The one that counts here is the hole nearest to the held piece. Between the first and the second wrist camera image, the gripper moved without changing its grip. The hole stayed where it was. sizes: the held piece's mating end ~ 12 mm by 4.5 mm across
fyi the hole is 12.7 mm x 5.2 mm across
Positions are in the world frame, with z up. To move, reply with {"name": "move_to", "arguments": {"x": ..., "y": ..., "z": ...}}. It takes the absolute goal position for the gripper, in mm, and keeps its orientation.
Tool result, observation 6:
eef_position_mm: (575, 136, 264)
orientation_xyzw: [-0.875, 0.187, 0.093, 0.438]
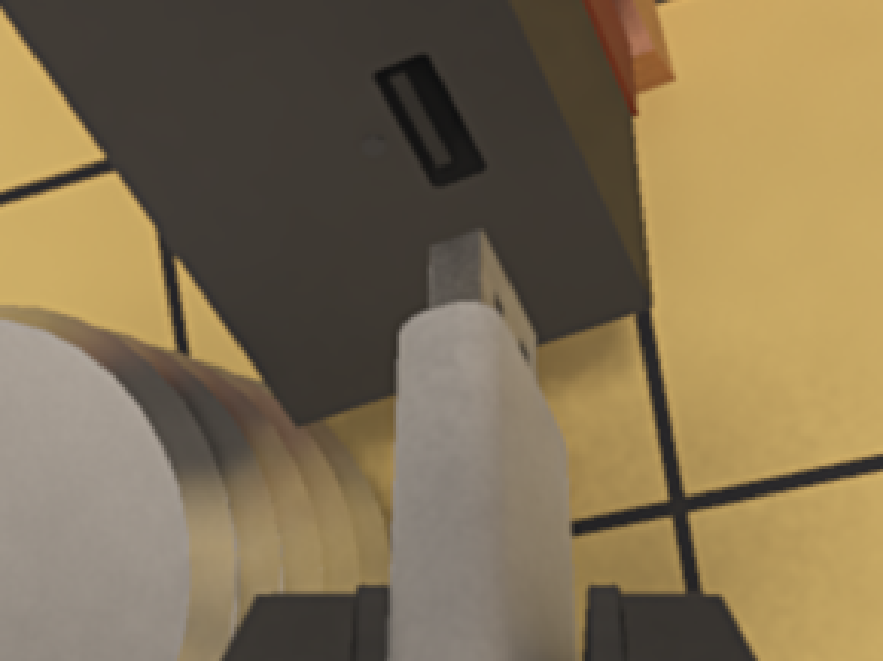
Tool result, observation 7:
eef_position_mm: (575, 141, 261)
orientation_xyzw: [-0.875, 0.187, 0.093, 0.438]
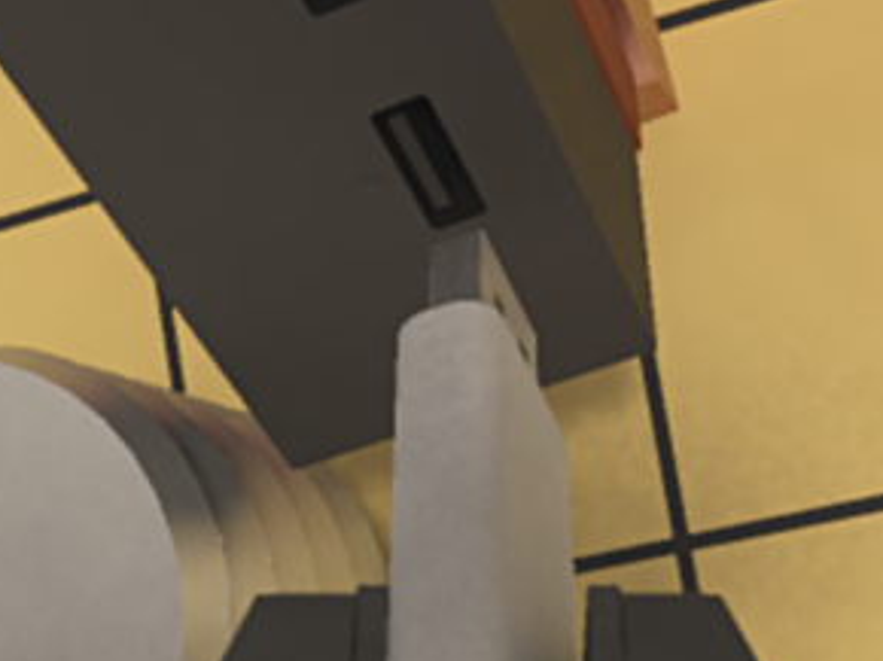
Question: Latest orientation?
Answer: [-0.875, 0.187, 0.093, 0.438]
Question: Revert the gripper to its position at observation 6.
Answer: {"name": "move_to", "arguments": {"x": 575, "y": 136, "z": 264}}
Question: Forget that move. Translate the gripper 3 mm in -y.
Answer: {"name": "move_to", "arguments": {"x": 575, "y": 138, "z": 261}}
